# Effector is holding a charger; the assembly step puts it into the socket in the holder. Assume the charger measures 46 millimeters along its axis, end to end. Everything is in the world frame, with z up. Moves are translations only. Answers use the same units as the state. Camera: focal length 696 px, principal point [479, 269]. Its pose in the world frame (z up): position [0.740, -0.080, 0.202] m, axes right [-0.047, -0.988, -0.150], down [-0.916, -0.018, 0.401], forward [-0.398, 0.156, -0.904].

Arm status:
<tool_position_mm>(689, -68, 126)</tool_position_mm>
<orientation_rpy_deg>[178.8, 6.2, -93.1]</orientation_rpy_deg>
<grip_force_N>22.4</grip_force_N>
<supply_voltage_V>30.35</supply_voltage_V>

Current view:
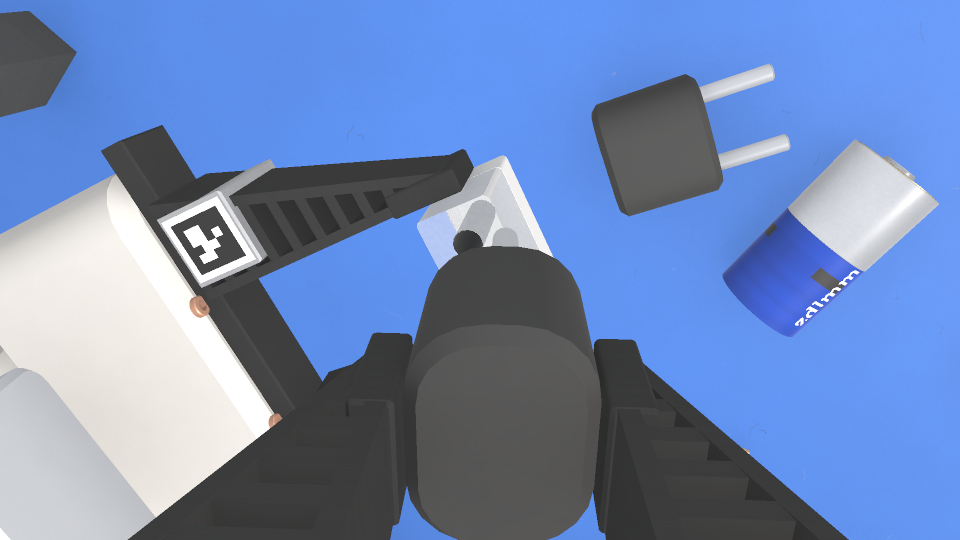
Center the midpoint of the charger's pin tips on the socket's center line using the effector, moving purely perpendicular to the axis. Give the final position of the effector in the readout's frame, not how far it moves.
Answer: (685, -64, 126)
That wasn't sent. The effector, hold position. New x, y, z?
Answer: (689, -68, 126)
